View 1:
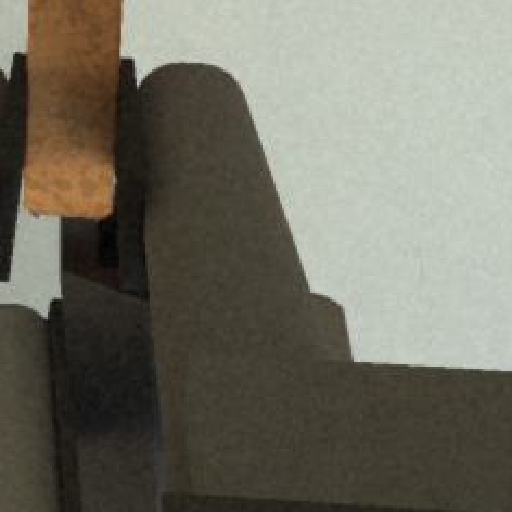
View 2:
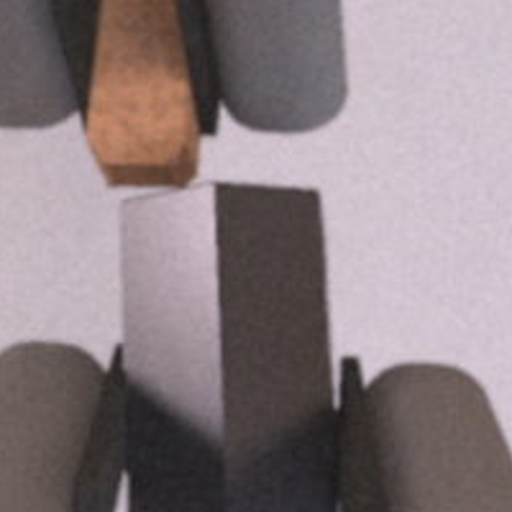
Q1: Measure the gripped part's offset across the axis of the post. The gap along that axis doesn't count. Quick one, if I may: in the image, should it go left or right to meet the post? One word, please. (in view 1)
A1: left

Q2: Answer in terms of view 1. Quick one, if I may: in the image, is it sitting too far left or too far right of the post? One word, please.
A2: right

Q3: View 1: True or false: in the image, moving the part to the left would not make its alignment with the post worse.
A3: True

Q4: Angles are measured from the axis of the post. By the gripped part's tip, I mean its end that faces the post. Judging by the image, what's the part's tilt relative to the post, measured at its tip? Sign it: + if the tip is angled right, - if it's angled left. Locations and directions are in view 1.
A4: -5°

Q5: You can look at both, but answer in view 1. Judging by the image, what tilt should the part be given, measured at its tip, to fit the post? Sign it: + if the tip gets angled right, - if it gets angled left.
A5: 5°

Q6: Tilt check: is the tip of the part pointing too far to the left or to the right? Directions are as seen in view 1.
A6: left

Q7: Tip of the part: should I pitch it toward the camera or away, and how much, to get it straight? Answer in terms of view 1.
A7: Away, 8°
